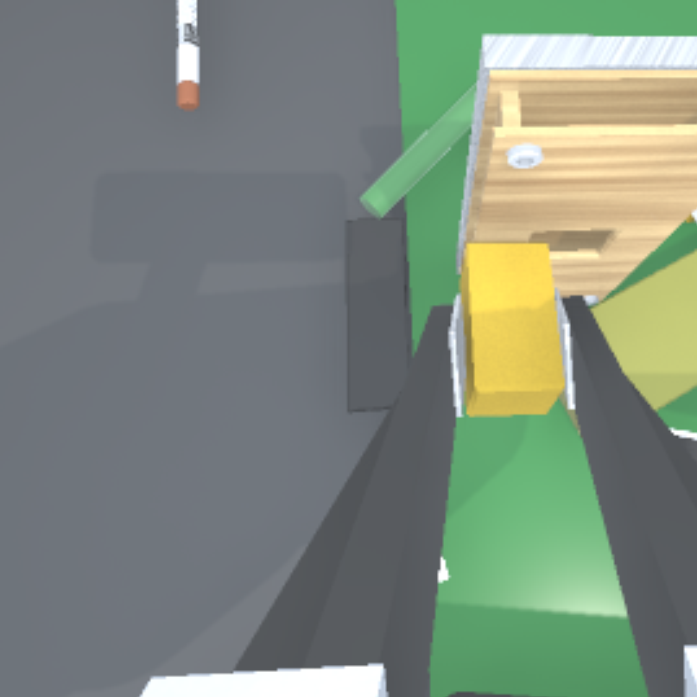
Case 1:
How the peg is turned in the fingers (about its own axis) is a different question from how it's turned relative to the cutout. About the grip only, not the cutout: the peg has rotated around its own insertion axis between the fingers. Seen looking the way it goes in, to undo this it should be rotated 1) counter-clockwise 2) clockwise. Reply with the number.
1
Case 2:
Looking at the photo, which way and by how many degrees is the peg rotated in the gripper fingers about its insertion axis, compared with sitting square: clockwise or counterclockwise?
clockwise, 10.1°
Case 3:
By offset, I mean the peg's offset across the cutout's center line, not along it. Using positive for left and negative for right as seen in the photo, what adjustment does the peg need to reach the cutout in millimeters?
-16 mm
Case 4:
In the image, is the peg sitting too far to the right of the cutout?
No
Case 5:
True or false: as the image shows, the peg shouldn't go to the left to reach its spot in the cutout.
True
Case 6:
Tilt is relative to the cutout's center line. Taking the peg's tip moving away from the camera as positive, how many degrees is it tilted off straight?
11.4°
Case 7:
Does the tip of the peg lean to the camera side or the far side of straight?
It leans to the far side, by 11.4°.
